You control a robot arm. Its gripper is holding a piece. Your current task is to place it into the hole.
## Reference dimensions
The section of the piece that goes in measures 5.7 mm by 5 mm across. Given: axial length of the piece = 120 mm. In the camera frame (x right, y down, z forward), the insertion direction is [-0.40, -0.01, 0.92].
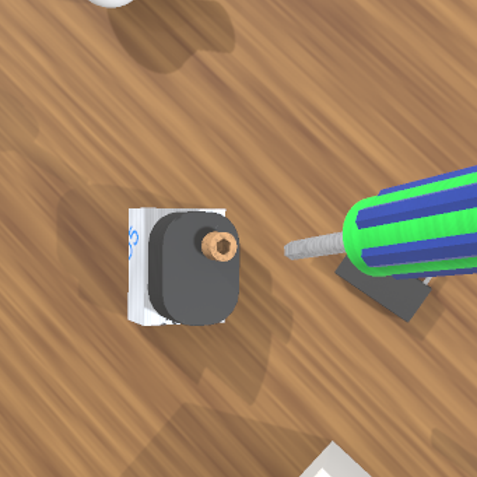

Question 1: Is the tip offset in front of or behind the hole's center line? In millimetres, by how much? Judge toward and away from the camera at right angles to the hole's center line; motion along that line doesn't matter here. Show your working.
Tip at (290, 250), hole at (223, 246)
Gap along the axis ≈ 40.7 mm
Pushed straight in, it lands at (233, 246)
Its miss has a component of 10.0 px away from the viewer
Scale that way ≈ 2.57 px/mm
Offset = 10.0 / 2.57 = 3.9 mm
Final answer: Behind, 3.9 mm
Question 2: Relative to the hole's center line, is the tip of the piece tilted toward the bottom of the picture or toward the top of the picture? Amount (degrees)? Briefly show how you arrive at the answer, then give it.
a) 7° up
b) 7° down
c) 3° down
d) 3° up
Tip at (290, 250)
50 mm back along its center line: (389, 234)
If it were straight, that would be at (391, 258)
The difference has a component of 23.5 px toward the top of the picture
At about 4.05 px/mm, that's 23.5 / 4.05 = 5.8 mm
Its back end leans asin(5.8 / 50) = 7° that way, so its tip points toward the bottom of the picture
Final answer: b
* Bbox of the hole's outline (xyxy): [216, 238, 230, 254]
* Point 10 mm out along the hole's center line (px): (236, 247)
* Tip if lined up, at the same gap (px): (279, 250)
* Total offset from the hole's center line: 3.9 mm
